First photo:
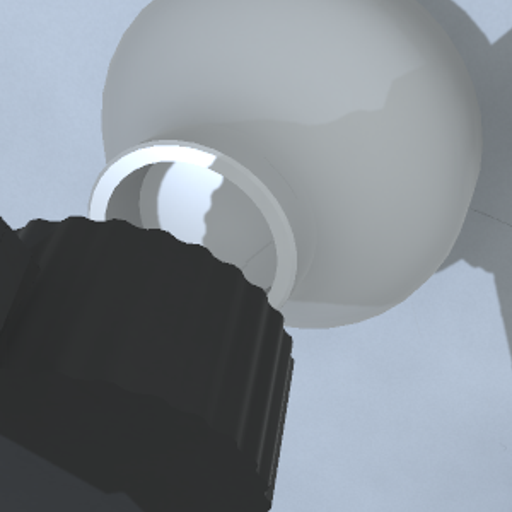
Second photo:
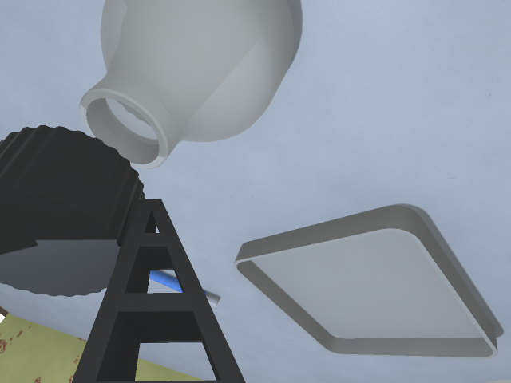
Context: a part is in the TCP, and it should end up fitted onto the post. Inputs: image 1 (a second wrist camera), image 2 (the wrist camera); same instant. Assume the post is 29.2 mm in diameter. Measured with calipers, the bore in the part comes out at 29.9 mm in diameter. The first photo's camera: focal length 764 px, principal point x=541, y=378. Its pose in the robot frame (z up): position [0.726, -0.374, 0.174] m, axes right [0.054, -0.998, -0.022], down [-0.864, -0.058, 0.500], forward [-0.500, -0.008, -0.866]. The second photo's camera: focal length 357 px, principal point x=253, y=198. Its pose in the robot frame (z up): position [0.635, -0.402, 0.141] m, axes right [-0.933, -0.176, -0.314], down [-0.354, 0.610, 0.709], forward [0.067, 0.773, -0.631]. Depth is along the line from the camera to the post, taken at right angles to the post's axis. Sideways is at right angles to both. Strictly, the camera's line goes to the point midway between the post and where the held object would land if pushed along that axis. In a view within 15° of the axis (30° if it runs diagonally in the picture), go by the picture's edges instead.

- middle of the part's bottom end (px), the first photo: x=133, y=342
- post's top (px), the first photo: x=191, y=246
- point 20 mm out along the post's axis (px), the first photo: x=121, y=305
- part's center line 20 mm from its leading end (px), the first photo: x=81, y=490
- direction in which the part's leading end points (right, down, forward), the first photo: [-0.10, -0.74, 0.66]
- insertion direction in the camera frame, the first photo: [0.02, -0.50, 0.87]
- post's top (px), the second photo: x=122, y=133
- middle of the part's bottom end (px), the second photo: x=72, y=186
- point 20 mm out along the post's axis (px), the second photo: x=81, y=178
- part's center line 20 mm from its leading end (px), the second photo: x=38, y=250
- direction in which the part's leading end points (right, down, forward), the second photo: [-0.01, -0.69, 0.72]
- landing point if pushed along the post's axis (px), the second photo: x=127, y=126
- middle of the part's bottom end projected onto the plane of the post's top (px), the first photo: x=219, y=261

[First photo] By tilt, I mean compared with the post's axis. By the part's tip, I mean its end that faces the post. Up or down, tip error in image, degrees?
Up 19°

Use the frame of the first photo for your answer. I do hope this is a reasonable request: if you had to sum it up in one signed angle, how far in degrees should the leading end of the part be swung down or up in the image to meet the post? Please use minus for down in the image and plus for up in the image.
-19°

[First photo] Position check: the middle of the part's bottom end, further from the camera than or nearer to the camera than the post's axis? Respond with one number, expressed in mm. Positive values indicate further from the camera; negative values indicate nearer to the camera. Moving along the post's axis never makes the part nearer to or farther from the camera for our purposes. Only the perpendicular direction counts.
-1.4

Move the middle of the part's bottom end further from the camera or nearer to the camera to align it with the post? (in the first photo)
further

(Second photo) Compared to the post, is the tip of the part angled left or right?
Left.
